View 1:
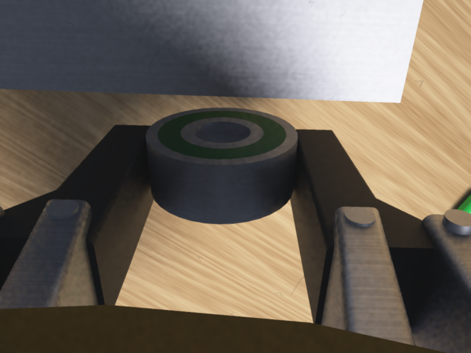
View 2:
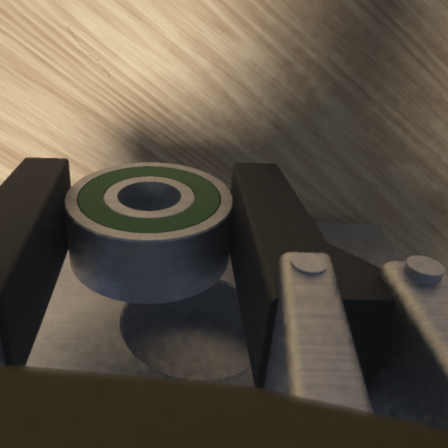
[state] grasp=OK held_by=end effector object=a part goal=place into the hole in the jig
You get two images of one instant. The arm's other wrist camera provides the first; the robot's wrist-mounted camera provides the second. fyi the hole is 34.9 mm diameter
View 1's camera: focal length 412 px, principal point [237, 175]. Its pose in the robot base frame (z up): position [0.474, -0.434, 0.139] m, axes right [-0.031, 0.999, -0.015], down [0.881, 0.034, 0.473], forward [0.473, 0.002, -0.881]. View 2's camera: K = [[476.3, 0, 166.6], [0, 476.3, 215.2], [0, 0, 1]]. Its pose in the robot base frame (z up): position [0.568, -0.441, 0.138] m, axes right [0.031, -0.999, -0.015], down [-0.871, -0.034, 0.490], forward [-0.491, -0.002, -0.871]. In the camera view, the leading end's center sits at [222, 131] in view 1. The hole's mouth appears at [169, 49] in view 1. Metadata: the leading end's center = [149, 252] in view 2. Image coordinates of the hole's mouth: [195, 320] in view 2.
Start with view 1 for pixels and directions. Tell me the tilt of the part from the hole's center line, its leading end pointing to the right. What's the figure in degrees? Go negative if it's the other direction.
-1.0
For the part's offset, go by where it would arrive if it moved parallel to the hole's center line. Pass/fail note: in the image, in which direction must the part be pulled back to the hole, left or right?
Left
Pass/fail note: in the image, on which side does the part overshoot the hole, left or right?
Right
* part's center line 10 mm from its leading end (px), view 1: [222, 170]
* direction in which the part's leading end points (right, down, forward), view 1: [0.01, -0.88, -0.47]
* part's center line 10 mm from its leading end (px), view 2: [149, 212]
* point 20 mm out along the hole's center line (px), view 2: [201, 249]
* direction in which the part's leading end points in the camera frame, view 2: [-0.01, 0.87, 0.50]
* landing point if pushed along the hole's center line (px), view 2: [148, 316]
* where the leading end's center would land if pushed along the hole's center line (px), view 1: [223, 50]
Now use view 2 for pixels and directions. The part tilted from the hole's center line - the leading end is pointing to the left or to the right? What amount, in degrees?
right, 1.0 deg
